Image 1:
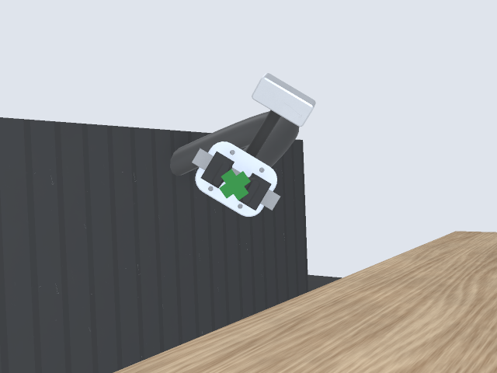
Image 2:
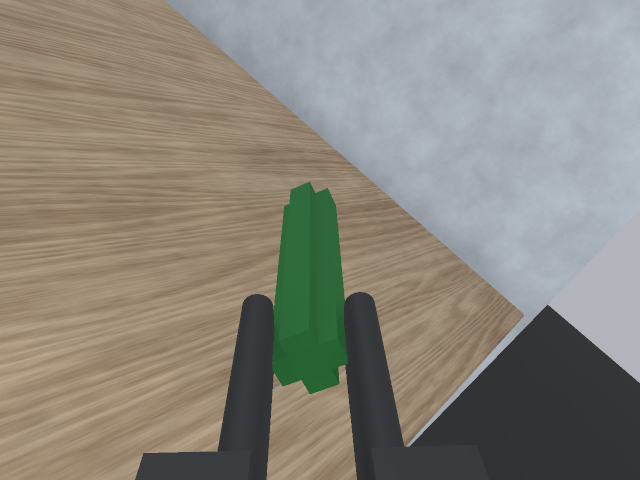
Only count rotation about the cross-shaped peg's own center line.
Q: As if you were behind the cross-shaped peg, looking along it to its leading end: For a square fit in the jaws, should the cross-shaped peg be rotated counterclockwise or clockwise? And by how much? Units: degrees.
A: 23.5° clockwise
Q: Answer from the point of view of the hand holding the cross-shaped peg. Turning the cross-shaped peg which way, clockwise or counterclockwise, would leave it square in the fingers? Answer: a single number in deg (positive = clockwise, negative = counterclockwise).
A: 23.5
